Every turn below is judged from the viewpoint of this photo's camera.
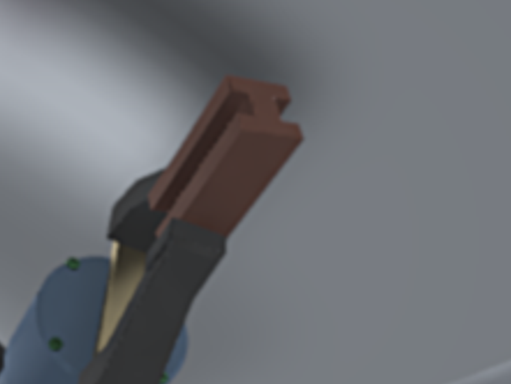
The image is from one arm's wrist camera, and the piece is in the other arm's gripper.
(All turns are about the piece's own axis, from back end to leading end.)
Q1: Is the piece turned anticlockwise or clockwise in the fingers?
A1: Anticlockwise
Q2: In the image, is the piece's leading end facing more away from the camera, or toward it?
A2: Toward
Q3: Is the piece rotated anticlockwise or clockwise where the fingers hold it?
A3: Anticlockwise
